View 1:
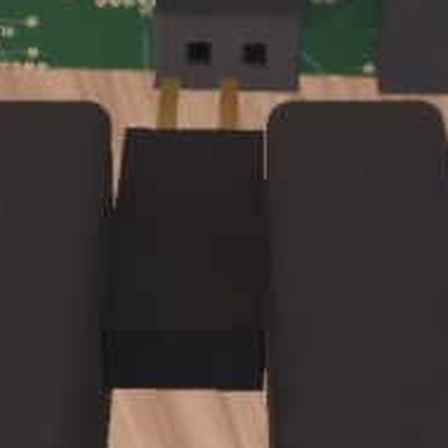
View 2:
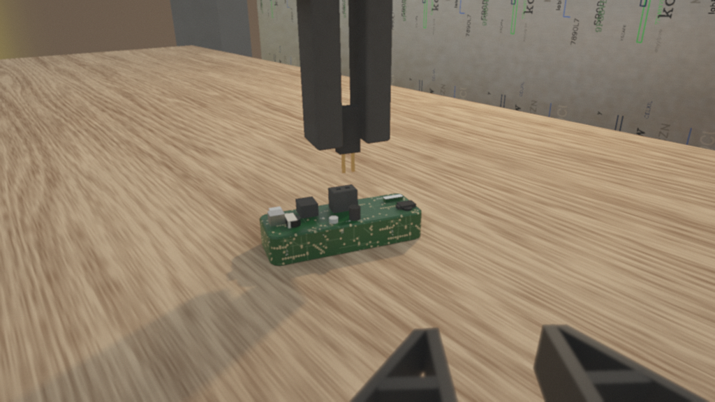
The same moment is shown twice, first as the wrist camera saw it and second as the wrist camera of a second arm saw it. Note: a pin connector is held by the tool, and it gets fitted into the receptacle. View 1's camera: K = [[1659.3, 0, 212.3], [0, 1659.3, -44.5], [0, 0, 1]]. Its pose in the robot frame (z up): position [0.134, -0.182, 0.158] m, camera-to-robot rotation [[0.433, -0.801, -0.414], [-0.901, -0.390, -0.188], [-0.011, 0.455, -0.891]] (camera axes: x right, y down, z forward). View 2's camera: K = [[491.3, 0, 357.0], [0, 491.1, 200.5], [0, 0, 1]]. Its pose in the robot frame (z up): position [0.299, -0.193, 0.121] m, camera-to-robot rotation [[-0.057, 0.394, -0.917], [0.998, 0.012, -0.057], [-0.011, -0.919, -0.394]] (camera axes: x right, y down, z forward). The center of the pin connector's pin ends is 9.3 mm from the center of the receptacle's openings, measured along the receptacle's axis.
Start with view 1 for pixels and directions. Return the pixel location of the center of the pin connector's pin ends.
[200, 85]
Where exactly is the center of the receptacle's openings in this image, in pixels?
[227, 54]
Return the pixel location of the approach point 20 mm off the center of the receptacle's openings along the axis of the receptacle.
[226, 180]
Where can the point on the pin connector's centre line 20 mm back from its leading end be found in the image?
[190, 235]
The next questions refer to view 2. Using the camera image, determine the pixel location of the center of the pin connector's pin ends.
[348, 172]
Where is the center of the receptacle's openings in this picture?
[342, 188]
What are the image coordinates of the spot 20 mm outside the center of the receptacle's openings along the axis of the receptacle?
[341, 151]
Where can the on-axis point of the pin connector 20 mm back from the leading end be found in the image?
[347, 133]
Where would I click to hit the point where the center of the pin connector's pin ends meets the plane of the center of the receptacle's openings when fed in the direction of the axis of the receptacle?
[348, 189]
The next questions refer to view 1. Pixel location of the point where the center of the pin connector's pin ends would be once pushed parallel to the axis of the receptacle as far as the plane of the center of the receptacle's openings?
[201, 31]
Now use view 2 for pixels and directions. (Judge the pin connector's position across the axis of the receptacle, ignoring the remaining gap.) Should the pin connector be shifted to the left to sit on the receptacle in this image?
Yes
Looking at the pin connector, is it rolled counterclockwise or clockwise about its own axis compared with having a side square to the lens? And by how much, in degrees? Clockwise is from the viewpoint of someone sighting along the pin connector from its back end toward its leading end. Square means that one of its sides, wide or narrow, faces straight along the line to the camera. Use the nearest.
Unclear from this view: probably between 6 degrees clockwise and 30 degrees counterclockwise. A closer look or another angle would help.
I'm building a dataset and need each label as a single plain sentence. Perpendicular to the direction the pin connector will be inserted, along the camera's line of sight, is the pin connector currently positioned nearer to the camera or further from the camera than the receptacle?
It is positioned nearer to the camera.
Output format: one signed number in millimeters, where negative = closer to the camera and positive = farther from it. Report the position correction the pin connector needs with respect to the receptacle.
1
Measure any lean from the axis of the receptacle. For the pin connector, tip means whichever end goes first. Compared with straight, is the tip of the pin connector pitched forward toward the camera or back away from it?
The tip is pitched forward toward the camera.
